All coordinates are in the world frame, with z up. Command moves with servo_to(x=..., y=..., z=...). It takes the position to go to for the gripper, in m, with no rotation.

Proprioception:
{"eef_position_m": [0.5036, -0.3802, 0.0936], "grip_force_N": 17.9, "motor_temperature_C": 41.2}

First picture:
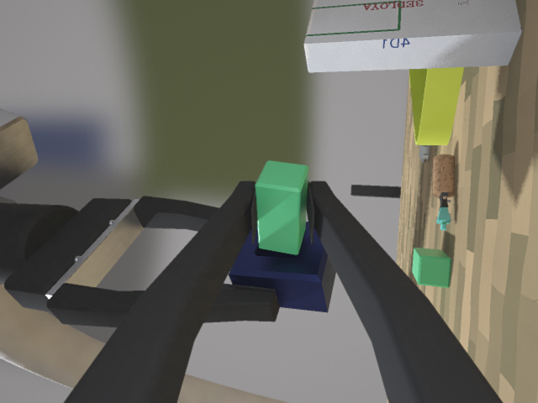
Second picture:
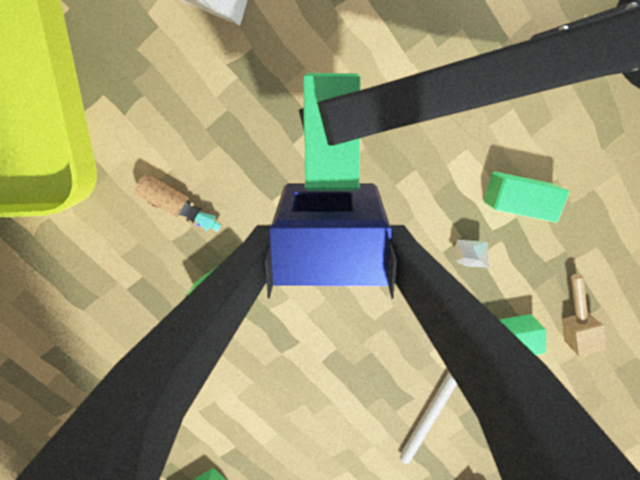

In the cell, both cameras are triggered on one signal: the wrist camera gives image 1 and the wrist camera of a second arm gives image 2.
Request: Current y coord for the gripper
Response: -0.3802
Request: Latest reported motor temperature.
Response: 41.2 C
